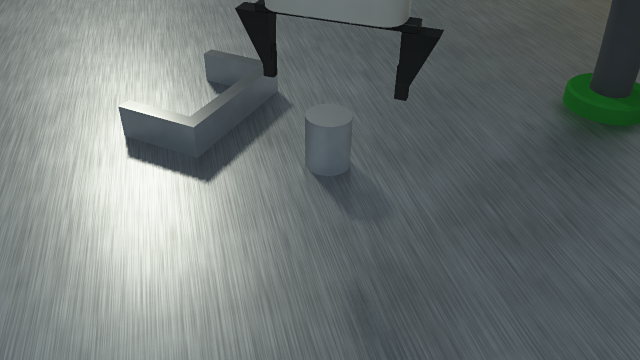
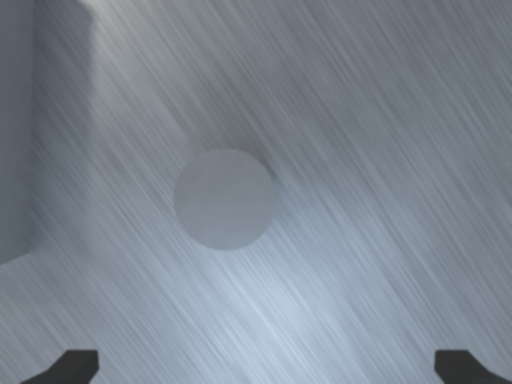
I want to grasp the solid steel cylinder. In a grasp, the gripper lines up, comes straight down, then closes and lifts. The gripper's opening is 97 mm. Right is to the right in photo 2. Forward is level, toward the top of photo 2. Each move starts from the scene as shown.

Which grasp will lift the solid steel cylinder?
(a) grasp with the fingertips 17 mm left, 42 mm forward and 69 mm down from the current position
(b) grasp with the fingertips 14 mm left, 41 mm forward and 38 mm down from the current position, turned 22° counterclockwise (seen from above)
(a)
